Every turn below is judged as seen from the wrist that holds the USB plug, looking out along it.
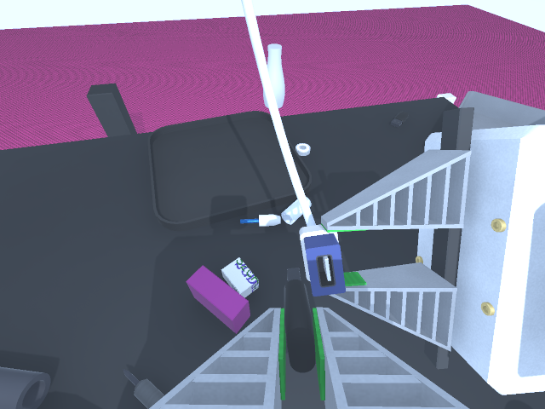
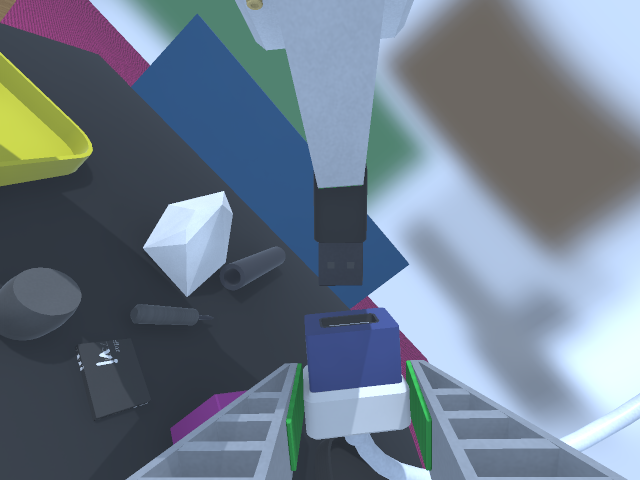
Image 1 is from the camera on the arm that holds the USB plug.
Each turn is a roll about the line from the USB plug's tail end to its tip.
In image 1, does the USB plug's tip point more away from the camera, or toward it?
away
